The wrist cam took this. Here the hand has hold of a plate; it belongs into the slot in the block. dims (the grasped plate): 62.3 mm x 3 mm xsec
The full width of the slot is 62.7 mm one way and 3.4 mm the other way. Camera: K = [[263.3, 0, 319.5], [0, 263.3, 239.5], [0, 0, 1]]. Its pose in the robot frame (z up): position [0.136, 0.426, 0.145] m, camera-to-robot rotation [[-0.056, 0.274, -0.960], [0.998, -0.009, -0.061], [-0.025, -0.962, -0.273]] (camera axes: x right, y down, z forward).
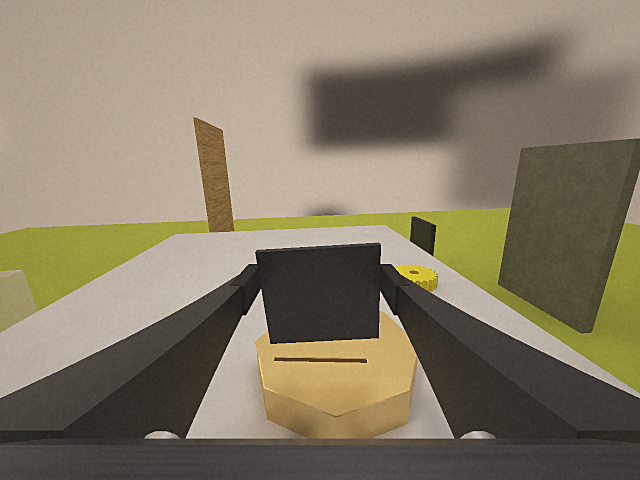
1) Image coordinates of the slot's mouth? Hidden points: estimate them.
(320, 359)
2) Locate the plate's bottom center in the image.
(324, 339)
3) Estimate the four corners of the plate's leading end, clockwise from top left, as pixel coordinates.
(271, 340), (377, 334), (378, 338), (270, 344)
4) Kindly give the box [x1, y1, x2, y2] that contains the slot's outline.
[273, 356, 367, 362]
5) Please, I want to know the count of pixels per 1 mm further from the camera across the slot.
1.1
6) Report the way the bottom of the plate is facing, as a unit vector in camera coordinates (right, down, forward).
[0.06, 0.93, 0.36]
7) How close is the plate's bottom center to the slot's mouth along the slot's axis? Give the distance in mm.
29.1 mm
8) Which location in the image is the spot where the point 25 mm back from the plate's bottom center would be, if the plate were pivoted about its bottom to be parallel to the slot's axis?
(323, 300)
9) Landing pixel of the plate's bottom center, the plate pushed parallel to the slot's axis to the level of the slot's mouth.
(325, 380)
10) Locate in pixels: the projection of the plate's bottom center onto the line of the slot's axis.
(319, 321)
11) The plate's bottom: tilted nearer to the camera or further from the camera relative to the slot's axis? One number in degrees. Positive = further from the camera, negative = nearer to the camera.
5
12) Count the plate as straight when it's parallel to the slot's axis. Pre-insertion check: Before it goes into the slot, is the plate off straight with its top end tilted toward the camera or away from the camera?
Its top end is tilted 5° toward the camera.
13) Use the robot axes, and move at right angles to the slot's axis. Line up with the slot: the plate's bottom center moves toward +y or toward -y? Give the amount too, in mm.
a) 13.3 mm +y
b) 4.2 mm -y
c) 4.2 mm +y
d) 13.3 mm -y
b
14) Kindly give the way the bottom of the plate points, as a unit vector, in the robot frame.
[-0.10, 0.03, -0.99]
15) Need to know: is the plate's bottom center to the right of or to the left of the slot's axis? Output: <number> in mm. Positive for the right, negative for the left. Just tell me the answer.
3.0
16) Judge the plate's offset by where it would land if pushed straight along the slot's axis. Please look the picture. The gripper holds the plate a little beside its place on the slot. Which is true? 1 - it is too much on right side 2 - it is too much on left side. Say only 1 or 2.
1
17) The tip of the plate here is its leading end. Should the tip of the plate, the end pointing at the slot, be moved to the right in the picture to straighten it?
No
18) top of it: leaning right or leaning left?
left
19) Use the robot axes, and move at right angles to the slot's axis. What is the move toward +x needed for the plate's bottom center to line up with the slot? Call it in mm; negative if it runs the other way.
-17.9
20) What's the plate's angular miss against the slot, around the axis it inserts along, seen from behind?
3 degrees counterclockwise
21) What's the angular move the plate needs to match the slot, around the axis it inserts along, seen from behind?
3 degrees clockwise
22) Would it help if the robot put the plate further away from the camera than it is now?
Yes
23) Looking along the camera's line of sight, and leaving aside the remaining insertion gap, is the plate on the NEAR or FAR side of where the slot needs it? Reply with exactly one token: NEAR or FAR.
NEAR
